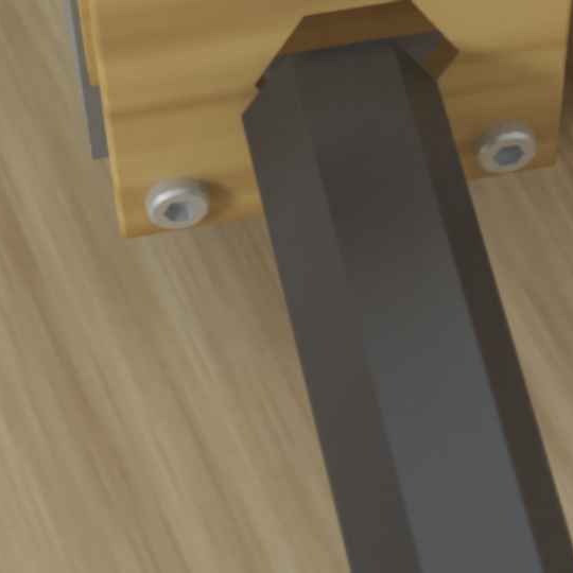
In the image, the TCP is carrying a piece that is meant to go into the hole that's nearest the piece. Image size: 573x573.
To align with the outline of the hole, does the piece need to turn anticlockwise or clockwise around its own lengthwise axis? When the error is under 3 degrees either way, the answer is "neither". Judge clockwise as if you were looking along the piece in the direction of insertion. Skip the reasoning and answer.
neither
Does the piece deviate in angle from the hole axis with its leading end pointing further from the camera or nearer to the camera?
Nearer
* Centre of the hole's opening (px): x=357, y=68
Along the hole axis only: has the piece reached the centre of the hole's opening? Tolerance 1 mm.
Yes
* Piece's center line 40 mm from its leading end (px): x=442, y=484
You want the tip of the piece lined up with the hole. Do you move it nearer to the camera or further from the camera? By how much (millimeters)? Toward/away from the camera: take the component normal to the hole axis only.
Nearer, 3 mm
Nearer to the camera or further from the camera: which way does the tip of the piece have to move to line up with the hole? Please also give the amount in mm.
Nearer, 3 mm
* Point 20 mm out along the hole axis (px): x=406, y=244
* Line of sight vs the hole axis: 50 degrees
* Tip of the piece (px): x=339, y=98
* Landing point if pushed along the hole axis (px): x=338, y=93
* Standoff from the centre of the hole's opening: 1 mm
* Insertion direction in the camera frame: [-0.23, -0.80, 0.56]
